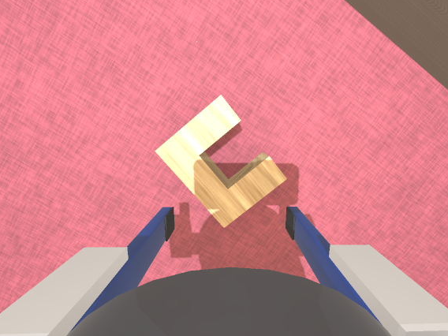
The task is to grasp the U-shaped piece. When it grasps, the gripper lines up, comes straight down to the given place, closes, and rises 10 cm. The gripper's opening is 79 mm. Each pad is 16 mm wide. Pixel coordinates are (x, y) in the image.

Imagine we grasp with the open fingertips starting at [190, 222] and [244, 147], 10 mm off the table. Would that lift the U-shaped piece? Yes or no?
Yes
